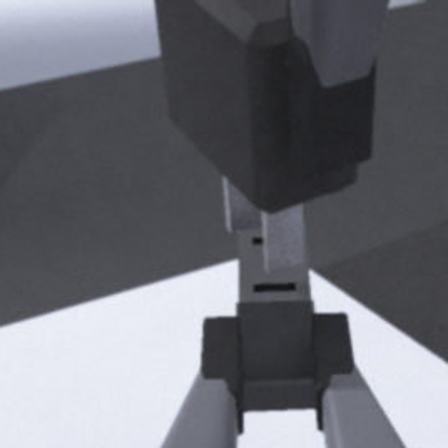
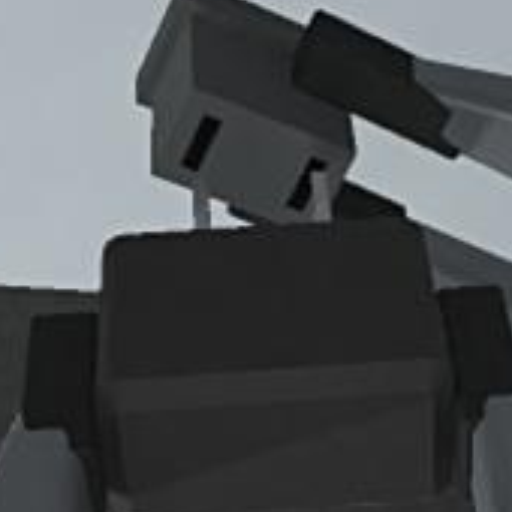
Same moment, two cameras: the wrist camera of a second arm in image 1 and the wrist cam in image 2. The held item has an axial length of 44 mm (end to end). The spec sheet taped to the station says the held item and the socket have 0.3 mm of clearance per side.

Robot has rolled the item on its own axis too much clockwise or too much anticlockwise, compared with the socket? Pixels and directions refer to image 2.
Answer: anticlockwise

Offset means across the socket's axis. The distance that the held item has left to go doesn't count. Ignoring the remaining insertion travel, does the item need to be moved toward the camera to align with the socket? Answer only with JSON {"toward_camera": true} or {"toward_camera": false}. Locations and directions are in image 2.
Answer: {"toward_camera": true}

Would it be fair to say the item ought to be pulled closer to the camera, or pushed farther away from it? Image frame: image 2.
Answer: pulled
